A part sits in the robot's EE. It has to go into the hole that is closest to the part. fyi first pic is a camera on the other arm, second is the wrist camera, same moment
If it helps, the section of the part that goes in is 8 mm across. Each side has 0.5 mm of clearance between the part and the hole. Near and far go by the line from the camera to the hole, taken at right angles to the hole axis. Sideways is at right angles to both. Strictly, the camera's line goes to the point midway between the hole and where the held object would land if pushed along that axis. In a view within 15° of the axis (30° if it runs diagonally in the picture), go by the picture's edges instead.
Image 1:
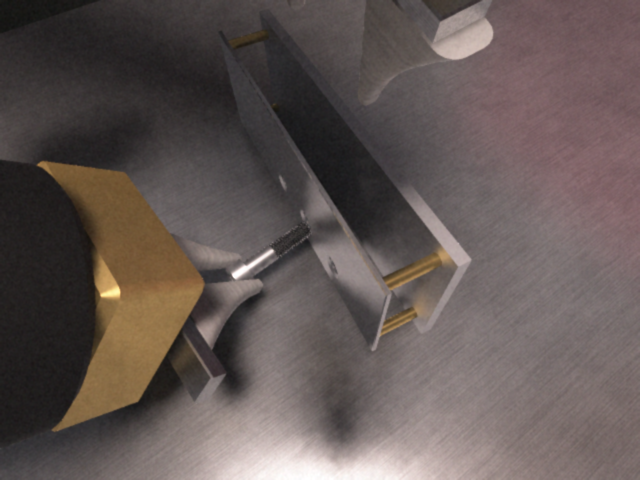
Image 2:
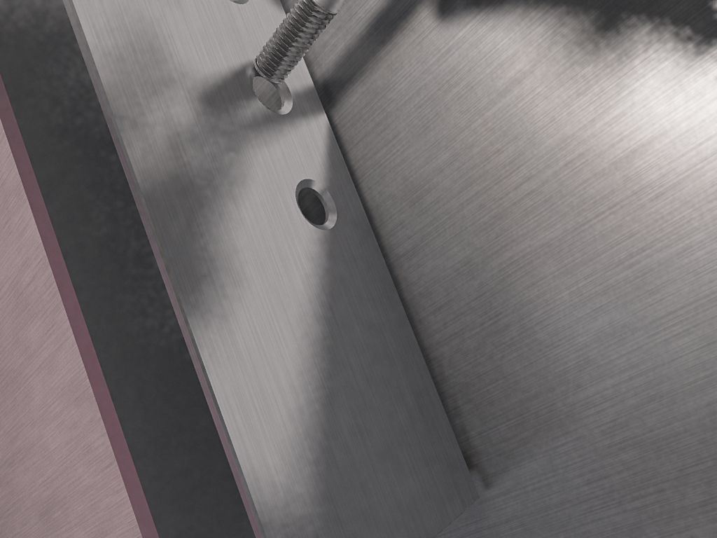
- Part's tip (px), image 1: [307, 227]
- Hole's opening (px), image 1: [305, 221]
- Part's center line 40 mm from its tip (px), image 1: [235, 277]
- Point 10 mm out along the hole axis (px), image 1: [286, 229]
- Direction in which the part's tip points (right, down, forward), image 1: [0.77, -0.55, 0.31]
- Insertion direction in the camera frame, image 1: [0.90, -0.39, 0.21]
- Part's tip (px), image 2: [268, 71]
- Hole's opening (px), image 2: [271, 89]
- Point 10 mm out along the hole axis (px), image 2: [302, 65]
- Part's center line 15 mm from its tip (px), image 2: [307, 19]
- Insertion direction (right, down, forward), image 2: [-0.71, 0.36, 0.61]
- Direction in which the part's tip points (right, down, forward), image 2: [-0.62, 0.56, 0.56]
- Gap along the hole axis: 1 mm
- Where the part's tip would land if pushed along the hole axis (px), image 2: [265, 73]
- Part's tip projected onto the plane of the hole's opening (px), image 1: [309, 227]
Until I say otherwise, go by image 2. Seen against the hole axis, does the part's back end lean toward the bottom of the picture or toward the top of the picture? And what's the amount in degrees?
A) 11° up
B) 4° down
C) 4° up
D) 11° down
A
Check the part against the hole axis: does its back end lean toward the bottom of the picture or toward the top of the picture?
Up
